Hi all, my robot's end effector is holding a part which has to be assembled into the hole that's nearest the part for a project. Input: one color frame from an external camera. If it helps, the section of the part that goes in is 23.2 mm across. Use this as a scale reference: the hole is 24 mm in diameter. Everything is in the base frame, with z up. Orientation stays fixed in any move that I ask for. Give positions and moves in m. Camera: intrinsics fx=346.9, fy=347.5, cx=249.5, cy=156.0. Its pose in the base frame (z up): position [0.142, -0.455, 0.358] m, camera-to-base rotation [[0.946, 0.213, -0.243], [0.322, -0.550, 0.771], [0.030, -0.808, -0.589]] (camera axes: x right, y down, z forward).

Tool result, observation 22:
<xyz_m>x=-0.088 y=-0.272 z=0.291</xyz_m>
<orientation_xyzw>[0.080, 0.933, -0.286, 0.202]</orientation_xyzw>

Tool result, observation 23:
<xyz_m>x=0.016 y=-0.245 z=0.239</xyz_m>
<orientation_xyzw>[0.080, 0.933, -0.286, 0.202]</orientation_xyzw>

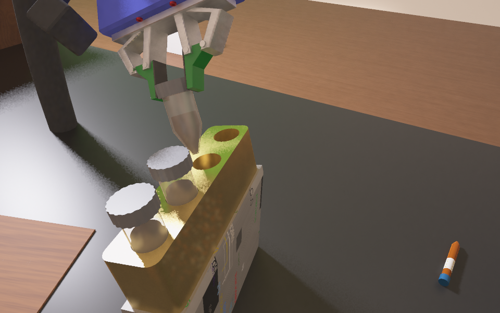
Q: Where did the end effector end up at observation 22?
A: x=-0.088 y=-0.272 z=0.291

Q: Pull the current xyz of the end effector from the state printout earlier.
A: x=0.016 y=-0.245 z=0.239
